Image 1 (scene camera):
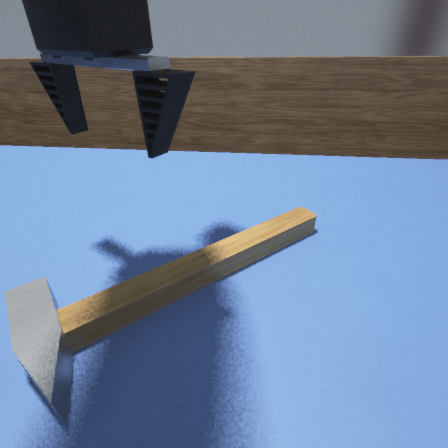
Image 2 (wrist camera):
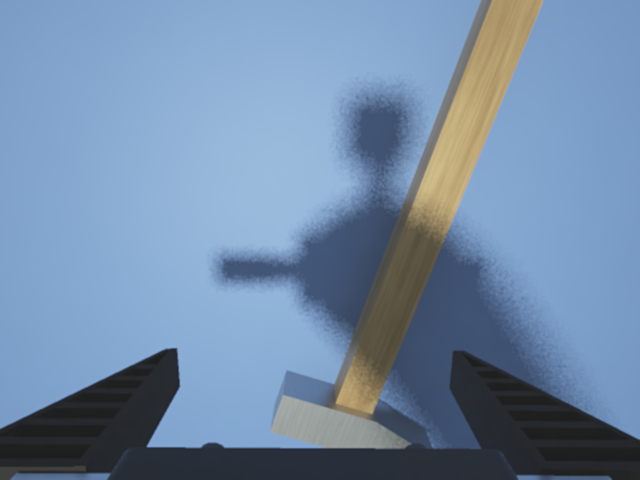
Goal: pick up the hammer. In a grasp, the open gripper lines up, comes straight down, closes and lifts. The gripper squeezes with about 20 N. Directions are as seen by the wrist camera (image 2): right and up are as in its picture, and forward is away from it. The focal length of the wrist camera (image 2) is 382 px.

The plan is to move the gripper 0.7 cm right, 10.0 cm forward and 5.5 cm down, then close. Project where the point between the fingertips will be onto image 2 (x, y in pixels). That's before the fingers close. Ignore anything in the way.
(329, 405)

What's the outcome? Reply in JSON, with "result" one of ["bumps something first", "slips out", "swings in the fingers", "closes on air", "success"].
{"result": "slips out"}

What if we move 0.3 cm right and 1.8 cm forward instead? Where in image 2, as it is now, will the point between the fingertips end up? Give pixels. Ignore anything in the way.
(325, 351)

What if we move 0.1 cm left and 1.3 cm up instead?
(311, 327)
